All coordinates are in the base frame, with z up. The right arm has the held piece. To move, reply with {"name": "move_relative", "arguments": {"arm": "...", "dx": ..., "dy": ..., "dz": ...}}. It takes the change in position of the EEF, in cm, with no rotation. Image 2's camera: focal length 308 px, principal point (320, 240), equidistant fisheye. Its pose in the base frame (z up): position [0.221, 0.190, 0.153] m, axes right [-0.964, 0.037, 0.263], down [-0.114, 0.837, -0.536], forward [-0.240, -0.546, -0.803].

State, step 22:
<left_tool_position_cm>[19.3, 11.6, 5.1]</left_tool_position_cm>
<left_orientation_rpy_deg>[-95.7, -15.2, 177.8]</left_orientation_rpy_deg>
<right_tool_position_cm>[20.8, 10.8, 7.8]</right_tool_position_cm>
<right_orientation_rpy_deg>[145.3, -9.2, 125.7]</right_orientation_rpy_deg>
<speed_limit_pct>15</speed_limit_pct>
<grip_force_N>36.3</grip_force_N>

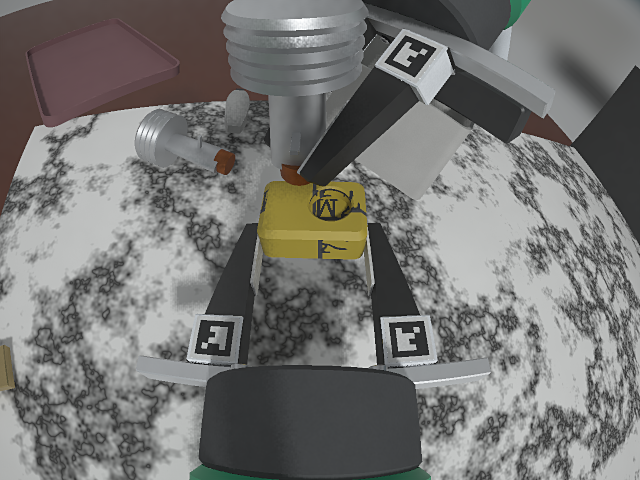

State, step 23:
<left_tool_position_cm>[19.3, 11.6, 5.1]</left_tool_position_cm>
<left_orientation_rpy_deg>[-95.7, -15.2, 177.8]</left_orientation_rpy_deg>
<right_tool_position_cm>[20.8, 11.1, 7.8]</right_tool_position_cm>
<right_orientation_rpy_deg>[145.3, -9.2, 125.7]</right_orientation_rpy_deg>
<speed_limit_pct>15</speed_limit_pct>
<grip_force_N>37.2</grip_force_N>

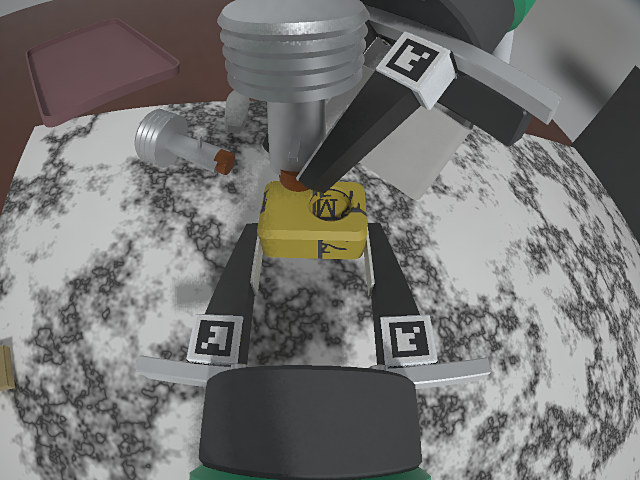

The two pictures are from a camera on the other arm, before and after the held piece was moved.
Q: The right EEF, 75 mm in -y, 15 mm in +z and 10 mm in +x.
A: {"name": "move_relative", "arguments": {"arm": "right", "dx": 1.0, "dy": -7.5, "dz": 1.5}}
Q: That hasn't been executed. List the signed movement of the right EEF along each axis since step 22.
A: [0.0, 0.3, 0.0]
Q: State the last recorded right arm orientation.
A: [145.3, -9.2, 125.7]
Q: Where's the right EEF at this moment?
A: [20.8, 11.1, 7.8]
